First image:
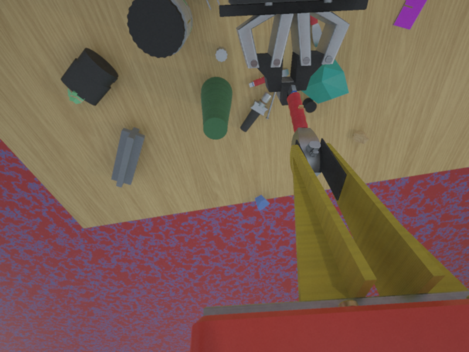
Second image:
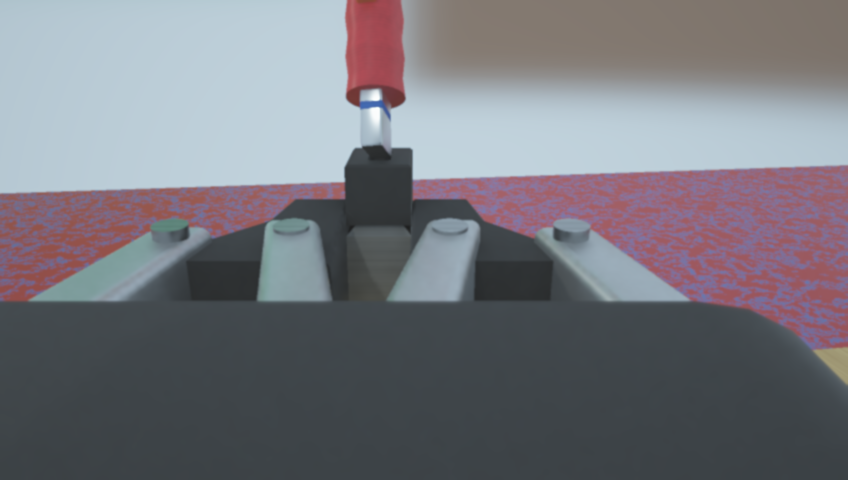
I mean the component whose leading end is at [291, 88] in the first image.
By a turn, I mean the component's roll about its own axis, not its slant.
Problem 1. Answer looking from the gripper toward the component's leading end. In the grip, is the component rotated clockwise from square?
Yes

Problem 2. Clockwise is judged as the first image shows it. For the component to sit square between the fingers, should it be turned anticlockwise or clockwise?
Anticlockwise
